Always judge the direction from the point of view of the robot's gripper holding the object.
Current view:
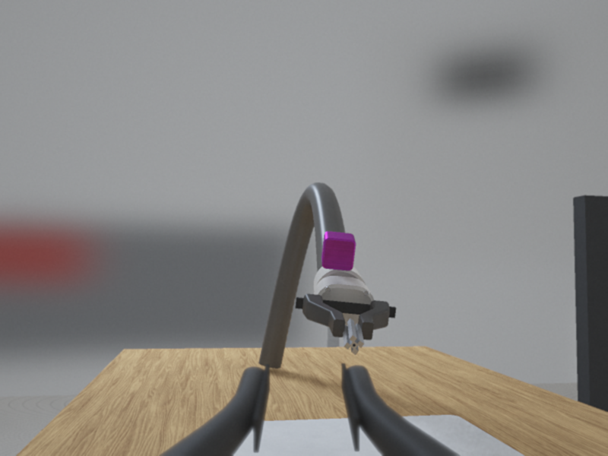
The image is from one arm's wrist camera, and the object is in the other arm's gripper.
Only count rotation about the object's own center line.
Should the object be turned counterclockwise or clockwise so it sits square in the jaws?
Clockwise
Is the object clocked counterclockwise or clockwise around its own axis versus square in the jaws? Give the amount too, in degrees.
Counterclockwise, 31°
